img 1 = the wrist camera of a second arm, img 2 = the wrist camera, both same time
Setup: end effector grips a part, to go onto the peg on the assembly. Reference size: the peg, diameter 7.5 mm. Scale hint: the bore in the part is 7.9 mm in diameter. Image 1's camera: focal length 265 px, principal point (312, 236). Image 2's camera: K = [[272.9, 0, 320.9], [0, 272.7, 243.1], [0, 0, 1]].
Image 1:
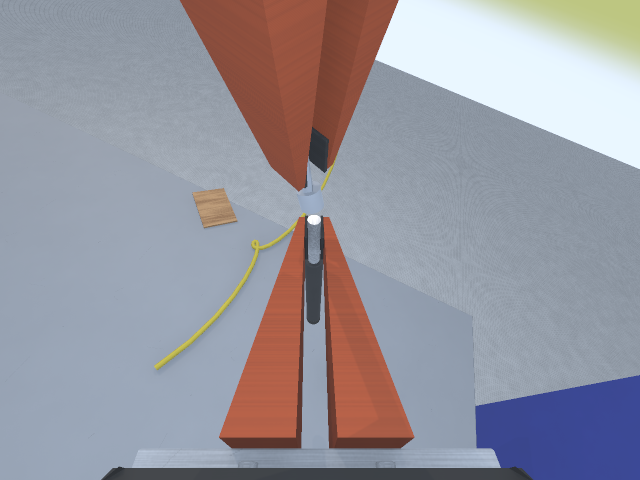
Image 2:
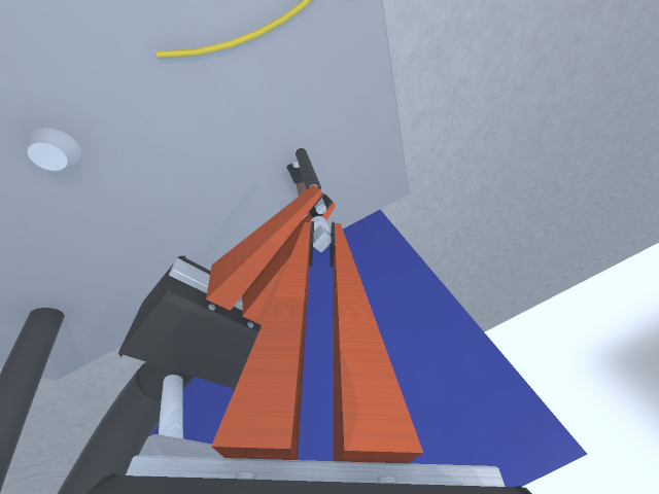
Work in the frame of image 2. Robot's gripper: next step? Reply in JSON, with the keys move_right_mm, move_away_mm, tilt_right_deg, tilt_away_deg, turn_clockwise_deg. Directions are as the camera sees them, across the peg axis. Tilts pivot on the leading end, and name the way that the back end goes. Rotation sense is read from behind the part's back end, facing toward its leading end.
{"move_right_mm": 5.2, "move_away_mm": -1.7, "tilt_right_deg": 1, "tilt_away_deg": 12, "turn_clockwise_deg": 0}
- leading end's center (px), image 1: (312, 206)
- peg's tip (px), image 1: (314, 219)
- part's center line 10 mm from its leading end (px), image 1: (308, 190)
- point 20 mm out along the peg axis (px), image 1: (314, 192)
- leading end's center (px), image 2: (318, 224)
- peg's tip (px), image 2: (321, 209)
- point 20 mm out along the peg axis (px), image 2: (326, 223)
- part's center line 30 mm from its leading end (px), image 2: (322, 241)
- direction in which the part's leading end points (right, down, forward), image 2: [-0.09, -0.38, 0.92]
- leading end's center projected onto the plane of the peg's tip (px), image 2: (315, 213)
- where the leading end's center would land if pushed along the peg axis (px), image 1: (312, 227)
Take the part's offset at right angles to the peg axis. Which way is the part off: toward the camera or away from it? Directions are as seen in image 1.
Toward the camera, 5.3 mm.
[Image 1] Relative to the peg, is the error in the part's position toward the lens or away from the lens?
Toward the lens
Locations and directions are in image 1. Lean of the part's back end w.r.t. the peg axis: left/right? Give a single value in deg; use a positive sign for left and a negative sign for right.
11
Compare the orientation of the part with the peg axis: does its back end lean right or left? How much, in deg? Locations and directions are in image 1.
left, 11°
